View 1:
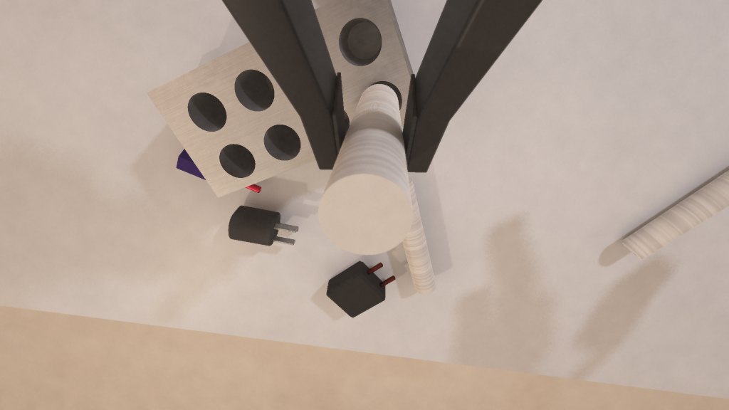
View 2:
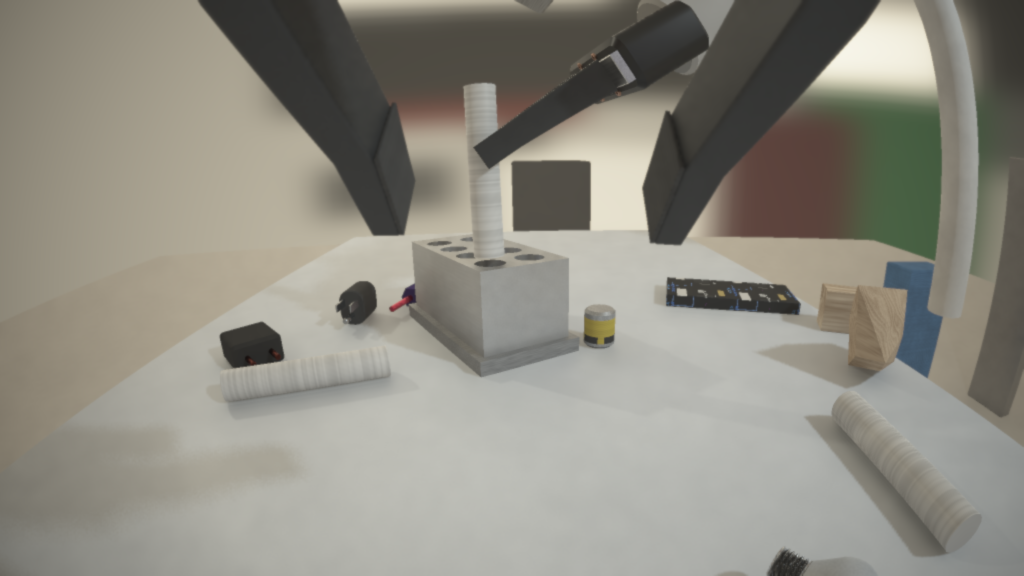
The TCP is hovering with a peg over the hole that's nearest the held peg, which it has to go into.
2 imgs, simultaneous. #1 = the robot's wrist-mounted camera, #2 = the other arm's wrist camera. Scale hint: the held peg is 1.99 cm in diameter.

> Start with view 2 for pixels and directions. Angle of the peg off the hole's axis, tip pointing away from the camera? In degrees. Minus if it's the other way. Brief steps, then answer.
If it were straight, the peg would be seen about 78° from end-on
It's seen about 80° from end-on
Its rear end leans 80 - 78 = 2° away from the camera, so its tip points towards the camera
Final answer: -2
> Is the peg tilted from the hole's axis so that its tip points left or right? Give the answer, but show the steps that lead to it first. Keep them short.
Tip at [489, 255]
50 mm back along its center line: [484, 178]
If it were straight, that would be at [486, 178]
The difference has a component of 2.1 px left
At about 1.58 px/mm, that's 2.1 / 1.58 = 1.3 mm
Its rear end leans asin(1.3 / 50) = 1° that way, so its tip points right
Final answer: Right
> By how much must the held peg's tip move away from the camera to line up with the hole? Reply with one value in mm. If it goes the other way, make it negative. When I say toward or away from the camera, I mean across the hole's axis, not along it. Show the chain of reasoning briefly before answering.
Tip at [489, 255], hole at [490, 263]
Gap along the axis ≈ 4.6 mm
Pushed straight in, it lands at [489, 262]
Its miss has a component of 0.6 px away from the camera
Scale that way ≈ 0.34 px/mm
Offset = 0.6 / 0.34 = 1.8 mm
Final answer: -1.8
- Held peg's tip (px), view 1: [378, 104]
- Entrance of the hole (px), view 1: [382, 102]
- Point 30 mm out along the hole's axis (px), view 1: [383, 114]
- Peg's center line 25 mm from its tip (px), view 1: [377, 116]
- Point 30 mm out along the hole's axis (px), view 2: [488, 217]
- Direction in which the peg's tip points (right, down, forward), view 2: [0.05, 0.97, 0.25]
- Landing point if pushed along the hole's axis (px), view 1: [378, 102]
